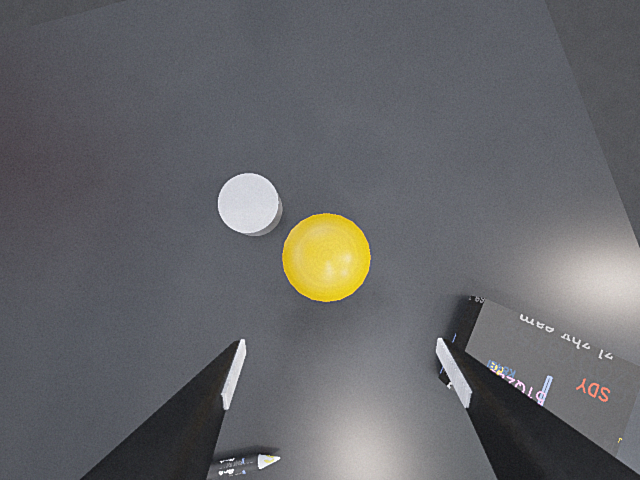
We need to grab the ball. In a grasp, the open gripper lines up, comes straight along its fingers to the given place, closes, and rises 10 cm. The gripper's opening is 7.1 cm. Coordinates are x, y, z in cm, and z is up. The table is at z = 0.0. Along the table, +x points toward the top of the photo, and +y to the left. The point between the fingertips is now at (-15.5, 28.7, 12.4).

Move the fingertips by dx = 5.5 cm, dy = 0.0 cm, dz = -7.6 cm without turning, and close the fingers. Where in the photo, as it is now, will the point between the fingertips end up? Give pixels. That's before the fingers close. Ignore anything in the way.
(332, 224)

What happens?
It slips out of the fingers as they lift.

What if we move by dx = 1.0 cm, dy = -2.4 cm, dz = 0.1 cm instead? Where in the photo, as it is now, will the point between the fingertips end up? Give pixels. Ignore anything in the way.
(406, 318)

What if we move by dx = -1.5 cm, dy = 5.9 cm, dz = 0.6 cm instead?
(173, 394)

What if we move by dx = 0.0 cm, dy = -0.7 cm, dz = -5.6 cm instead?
(346, 319)

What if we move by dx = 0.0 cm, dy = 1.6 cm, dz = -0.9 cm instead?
(300, 339)

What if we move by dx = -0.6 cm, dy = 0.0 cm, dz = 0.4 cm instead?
(341, 364)

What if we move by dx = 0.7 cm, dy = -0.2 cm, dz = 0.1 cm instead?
(346, 326)

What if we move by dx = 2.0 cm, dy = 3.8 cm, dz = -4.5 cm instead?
(261, 284)

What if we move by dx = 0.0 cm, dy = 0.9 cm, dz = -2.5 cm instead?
(318, 331)
